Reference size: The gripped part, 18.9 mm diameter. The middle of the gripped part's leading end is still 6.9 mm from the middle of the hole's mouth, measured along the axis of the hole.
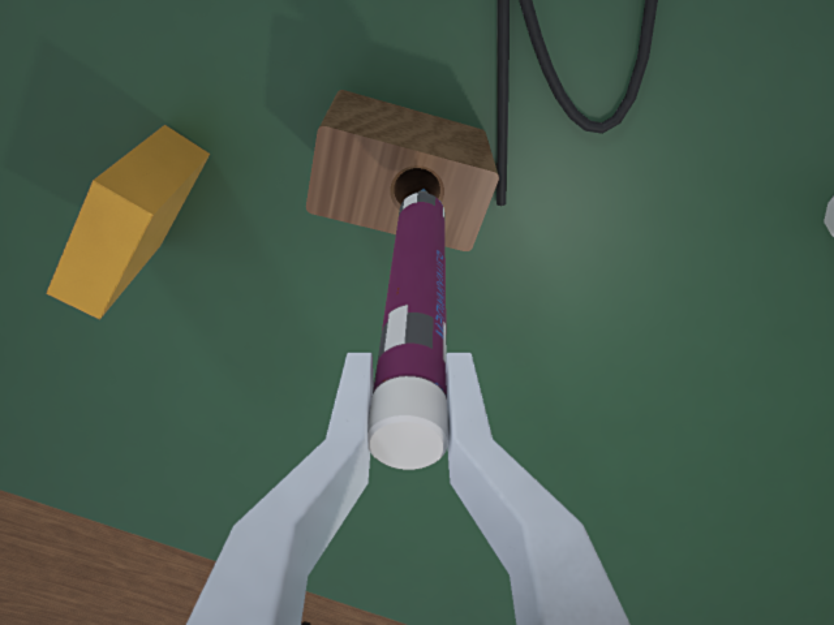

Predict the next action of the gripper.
Shift the gripped part 2.8 mm left and 3.4 mm farther from the camera. Then guide it straight in.
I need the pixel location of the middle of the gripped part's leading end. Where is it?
(423, 191)
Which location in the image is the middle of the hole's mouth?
(417, 191)
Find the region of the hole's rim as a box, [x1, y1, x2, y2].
[393, 169, 440, 213]
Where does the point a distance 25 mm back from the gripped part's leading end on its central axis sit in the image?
(421, 216)
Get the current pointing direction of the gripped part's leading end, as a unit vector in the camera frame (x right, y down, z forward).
[0.04, -0.60, 0.80]
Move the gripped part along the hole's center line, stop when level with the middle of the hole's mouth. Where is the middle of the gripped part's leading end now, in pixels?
(423, 185)
